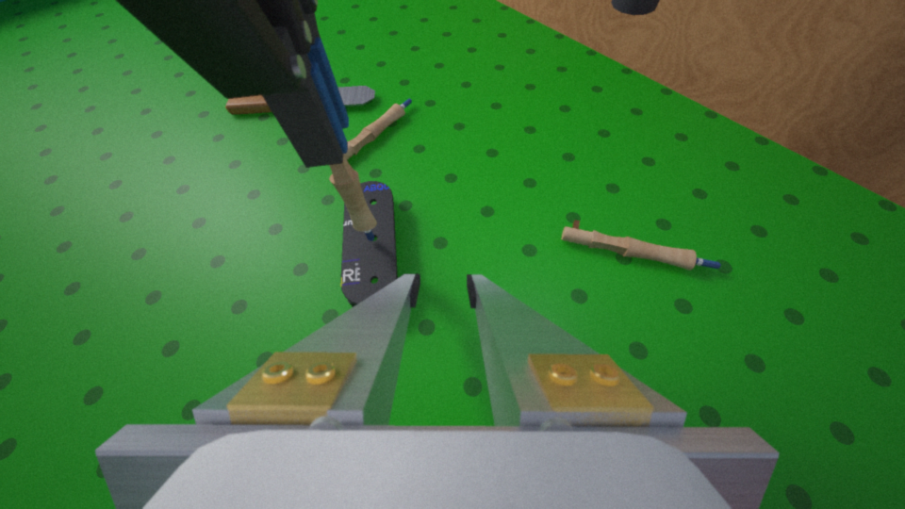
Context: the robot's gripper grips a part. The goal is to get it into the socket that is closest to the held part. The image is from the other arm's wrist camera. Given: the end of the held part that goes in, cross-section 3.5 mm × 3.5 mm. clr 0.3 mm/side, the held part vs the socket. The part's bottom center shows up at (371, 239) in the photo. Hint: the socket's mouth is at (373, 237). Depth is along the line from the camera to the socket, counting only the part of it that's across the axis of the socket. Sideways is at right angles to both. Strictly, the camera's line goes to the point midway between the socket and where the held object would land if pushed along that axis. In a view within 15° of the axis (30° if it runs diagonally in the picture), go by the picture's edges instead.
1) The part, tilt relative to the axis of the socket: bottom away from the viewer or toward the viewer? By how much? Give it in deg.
0°

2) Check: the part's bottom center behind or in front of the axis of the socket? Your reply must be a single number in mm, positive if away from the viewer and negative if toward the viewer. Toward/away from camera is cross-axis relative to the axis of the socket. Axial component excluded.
-2

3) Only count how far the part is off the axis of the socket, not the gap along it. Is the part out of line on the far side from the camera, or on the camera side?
On the camera side, 2 mm.

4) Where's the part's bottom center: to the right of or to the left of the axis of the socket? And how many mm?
Left, 1 mm

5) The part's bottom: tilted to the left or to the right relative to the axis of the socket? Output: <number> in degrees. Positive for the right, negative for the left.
0
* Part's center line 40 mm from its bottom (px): (348, 187)
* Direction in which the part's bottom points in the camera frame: [0.04, 0.49, 0.87]
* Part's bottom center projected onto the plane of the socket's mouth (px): (372, 241)
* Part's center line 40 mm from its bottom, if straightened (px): (348, 187)
